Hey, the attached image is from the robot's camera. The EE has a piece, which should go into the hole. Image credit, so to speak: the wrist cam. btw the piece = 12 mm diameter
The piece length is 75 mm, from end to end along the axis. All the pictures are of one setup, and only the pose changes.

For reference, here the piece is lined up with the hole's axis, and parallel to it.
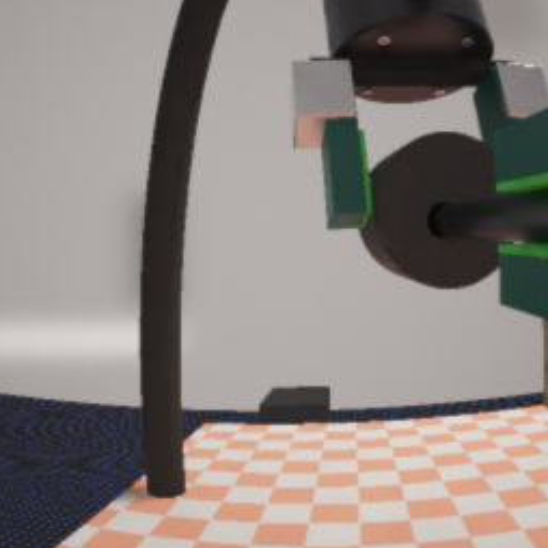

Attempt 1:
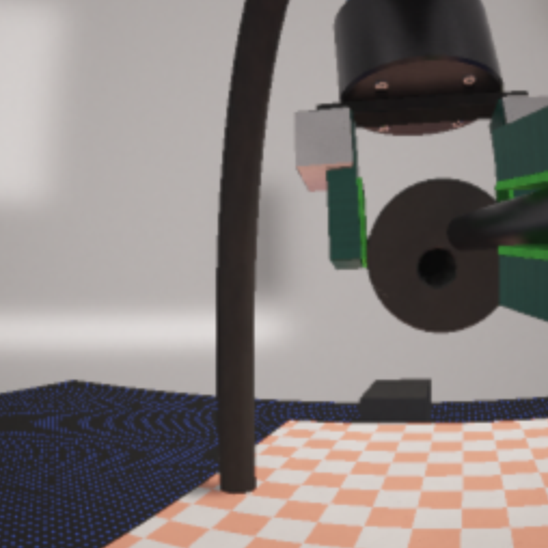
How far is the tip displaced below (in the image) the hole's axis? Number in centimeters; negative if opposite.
-1.23
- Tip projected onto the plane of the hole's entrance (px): (458, 232)
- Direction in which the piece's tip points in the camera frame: [0.06, 0.08, 0.99]

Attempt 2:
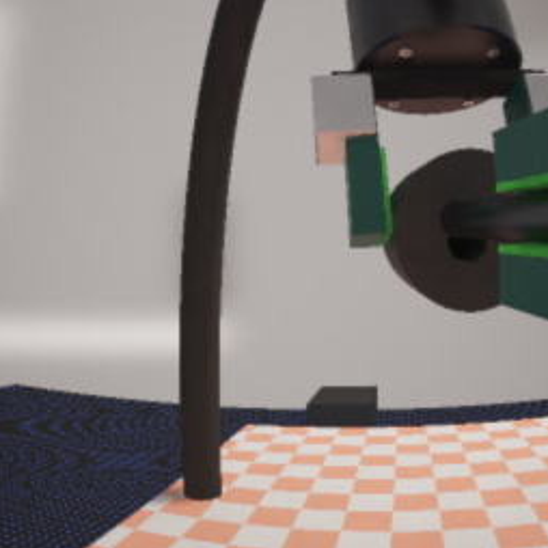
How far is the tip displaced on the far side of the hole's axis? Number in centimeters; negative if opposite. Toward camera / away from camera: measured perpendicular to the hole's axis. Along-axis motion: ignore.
-0.46
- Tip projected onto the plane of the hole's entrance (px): (455, 218)
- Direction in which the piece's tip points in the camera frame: [0.01, 0.00, 1.00]

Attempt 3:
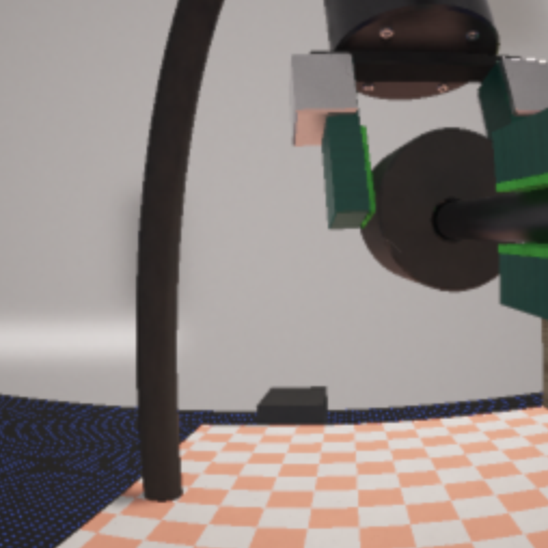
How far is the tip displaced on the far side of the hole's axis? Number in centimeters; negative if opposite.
0.02
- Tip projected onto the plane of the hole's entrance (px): (452, 220)
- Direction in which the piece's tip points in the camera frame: [0.00, 0.01, 1.00]

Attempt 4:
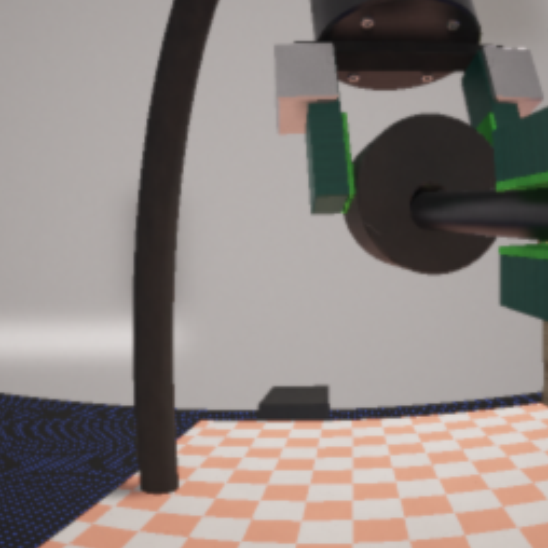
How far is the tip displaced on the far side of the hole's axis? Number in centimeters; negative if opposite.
-0.40
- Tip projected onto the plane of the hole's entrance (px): (420, 211)
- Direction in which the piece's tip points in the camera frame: [-0.20, -0.03, 0.98]
